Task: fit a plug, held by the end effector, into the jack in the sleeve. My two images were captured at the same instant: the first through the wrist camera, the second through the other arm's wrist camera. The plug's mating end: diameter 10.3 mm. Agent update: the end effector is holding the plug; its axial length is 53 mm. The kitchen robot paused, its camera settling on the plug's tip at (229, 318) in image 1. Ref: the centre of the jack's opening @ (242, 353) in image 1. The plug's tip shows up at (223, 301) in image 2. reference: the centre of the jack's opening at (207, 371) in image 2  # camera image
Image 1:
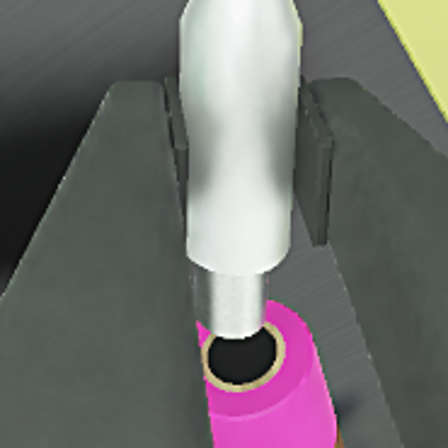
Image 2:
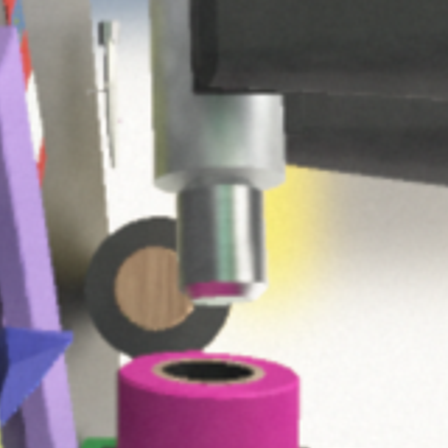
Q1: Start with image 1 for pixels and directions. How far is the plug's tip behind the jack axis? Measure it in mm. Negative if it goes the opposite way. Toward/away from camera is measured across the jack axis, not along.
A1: -2
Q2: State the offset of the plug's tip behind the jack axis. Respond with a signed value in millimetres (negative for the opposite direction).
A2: -2
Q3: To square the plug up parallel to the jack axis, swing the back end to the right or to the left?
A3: left
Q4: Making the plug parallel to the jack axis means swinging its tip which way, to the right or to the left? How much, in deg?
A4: 16 degrees right
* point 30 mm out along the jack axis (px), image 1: (187, 185)
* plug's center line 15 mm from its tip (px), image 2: (218, 174)
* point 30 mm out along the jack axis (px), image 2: (211, 110)
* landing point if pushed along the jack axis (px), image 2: (222, 371)
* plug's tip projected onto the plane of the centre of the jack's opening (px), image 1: (243, 362)
